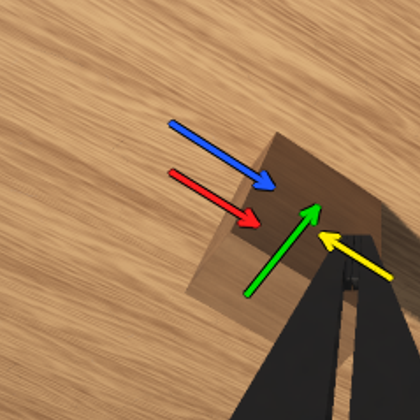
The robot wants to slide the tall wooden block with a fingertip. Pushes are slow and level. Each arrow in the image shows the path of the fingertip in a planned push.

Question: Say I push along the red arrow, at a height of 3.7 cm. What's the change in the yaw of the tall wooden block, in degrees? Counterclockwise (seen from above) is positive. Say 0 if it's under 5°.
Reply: 8
